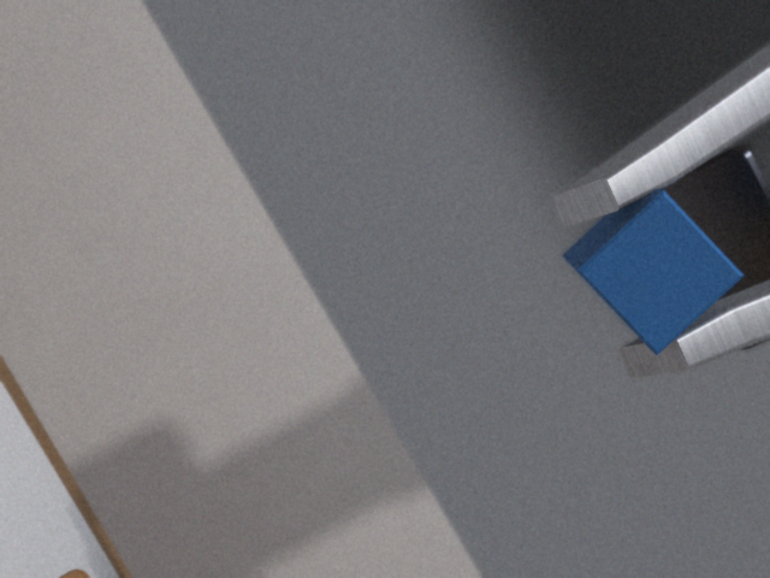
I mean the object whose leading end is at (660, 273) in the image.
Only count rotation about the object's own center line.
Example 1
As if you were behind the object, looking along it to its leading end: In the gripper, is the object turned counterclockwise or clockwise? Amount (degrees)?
Clockwise, 19°

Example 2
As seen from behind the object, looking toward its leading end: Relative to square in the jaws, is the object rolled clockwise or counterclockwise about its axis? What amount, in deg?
Clockwise, 19°

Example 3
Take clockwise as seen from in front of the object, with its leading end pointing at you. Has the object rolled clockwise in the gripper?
No

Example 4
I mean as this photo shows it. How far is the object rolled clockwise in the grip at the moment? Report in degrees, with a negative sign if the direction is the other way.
-19
